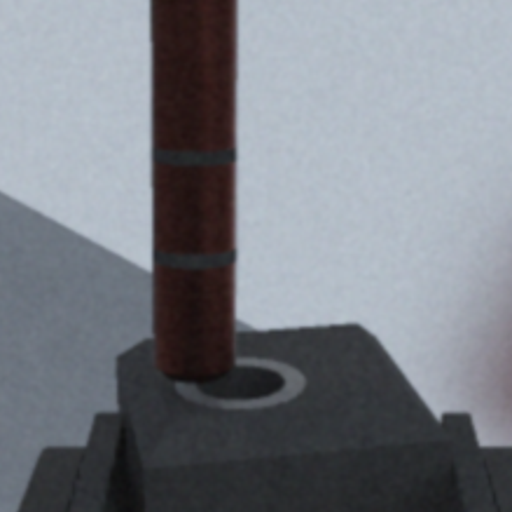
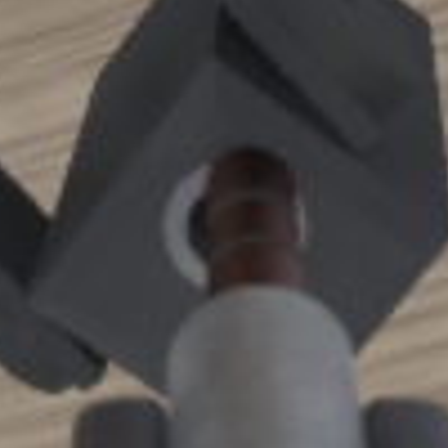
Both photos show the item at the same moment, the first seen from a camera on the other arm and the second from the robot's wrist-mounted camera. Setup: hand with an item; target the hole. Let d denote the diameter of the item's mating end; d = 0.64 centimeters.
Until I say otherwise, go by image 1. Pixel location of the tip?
(194, 375)
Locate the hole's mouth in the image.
(240, 382)
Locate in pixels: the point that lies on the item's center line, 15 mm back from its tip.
(194, 179)
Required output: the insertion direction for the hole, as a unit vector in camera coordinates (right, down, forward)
[0.01, 0.95, 0.32]
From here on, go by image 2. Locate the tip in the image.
(249, 183)
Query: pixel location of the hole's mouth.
(235, 228)
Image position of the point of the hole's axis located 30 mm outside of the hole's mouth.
(217, 381)
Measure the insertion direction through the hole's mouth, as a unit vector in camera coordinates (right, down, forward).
[0.05, -0.39, 0.92]
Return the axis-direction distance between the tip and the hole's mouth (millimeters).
1.5
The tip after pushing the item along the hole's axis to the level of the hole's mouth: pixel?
(250, 176)
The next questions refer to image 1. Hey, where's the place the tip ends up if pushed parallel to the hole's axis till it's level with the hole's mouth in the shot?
(195, 394)
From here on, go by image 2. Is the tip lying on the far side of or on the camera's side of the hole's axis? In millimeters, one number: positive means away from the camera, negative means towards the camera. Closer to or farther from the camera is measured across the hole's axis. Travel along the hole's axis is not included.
-4.0
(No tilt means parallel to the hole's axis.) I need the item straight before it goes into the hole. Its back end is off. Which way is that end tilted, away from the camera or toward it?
Away from the camera.
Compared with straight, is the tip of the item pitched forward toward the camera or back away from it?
The tip is pitched forward toward the camera.
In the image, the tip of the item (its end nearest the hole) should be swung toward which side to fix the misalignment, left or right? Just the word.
right
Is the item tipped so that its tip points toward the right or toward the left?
Its tip points toward the left.
